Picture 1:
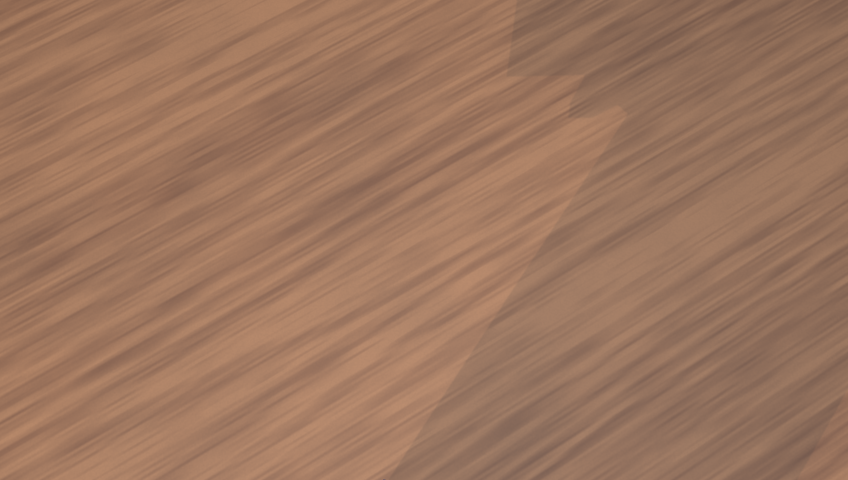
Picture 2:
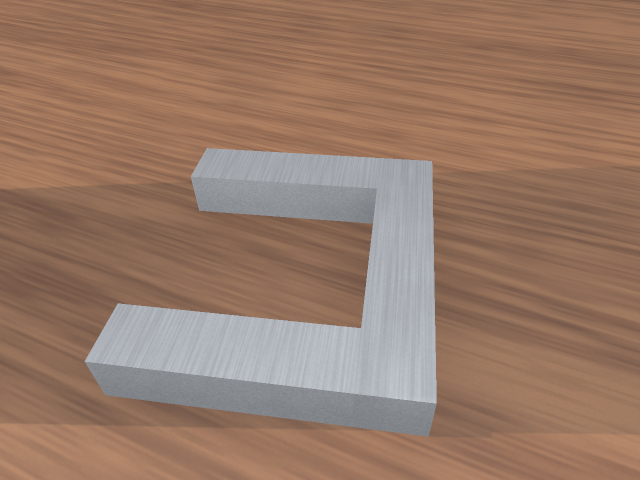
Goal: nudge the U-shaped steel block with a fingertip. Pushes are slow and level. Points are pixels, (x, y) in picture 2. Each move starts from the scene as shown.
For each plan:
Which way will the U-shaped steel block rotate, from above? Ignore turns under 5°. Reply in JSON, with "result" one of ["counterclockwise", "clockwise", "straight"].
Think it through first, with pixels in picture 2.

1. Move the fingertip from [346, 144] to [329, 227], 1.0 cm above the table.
Center of mass: [320, 262]
Looking along the push, its line passes 0.1 cm left of the center of mass.
That leaves almost no lever to turn it.
Answer: {"result": "straight"}

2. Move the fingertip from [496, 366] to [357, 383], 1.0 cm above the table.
Center of mass: [320, 262]
Looking along the push, its line passes 4.8 cm left of the center of mass.
Pushing on the left turns it clockwise.
Answer: {"result": "clockwise"}

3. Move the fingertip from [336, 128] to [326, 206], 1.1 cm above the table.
Center of mass: [320, 262]
The line of the push goes through the center of mass.
That leaves almost no lever to turn it.
Answer: {"result": "straight"}

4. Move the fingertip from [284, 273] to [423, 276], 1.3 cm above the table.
Center of mass: [320, 262]
Looking along the push, its line passes 1.0 cm right of the center of mass.
Pushing on the right turns it counterclockwise.
Answer: {"result": "counterclockwise"}

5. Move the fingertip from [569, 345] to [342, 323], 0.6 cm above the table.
Center of mass: [320, 262]
Looking along the push, its line passes 2.2 cm left of the center of mass.
Pushing on the left turns it clockwise.
Answer: {"result": "clockwise"}
